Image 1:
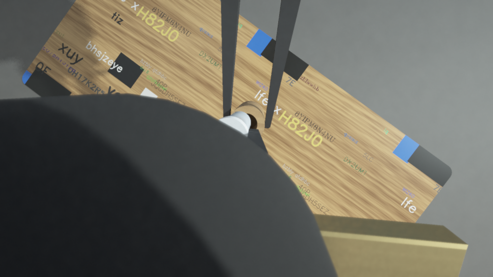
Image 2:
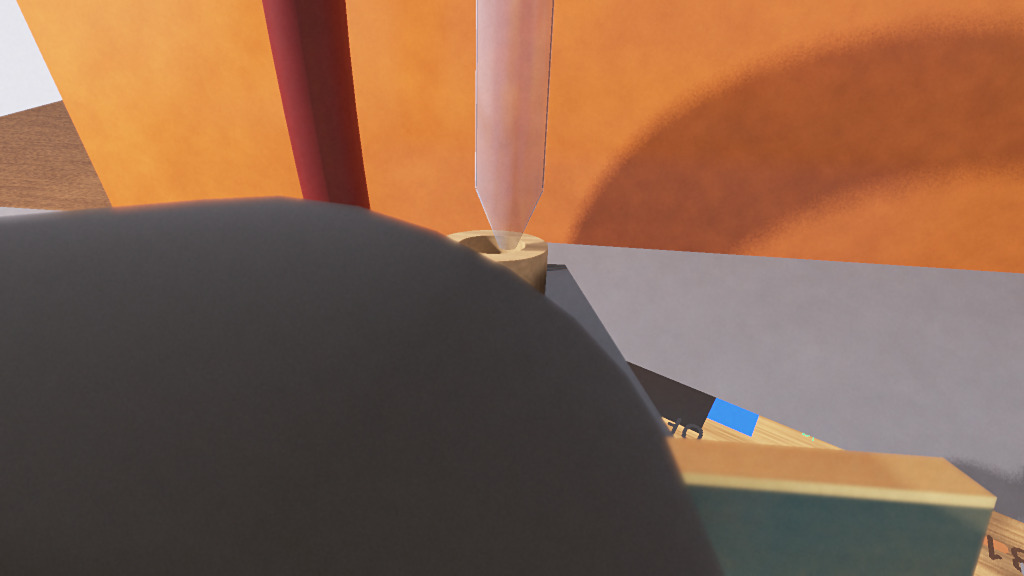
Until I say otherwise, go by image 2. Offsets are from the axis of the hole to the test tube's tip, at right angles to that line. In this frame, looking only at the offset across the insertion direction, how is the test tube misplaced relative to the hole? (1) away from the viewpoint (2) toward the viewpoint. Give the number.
2
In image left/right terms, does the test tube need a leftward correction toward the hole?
Yes
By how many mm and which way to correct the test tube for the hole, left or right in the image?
4.8 mm left
